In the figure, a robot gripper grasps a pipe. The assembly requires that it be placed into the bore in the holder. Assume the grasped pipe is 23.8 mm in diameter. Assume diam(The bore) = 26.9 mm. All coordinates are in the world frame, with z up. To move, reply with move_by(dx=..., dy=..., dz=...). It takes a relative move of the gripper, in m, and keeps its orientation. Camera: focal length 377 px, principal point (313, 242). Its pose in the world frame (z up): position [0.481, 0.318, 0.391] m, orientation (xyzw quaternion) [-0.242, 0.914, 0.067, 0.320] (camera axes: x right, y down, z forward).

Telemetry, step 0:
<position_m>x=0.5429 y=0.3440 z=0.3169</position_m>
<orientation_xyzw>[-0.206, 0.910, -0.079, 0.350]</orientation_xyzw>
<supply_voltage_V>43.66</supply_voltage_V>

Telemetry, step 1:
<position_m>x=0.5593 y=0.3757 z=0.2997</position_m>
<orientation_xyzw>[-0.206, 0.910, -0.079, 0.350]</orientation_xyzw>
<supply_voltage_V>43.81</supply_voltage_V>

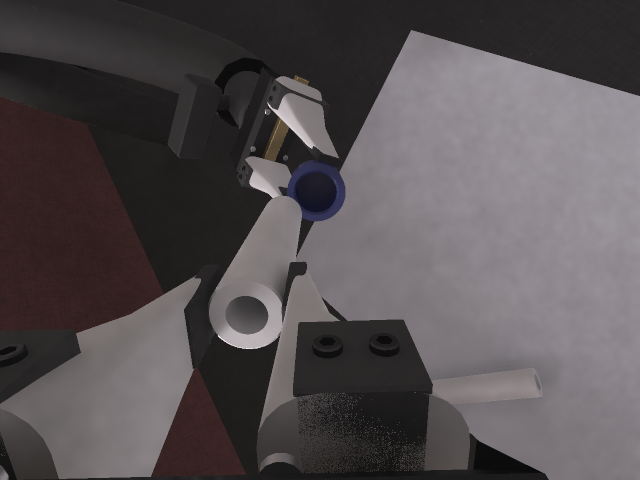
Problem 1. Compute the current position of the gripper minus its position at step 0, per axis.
x=0.0164 y=0.0317 z=-0.0172
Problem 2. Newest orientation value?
[-0.206, 0.910, -0.079, 0.350]
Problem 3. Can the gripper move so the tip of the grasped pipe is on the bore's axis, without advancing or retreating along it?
move_by(dx=-0.0110, dy=-0.0187, dz=-0.0099)
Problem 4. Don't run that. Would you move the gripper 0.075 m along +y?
move_by(dx=0.0000, dy=0.0750, dz=0.0000)
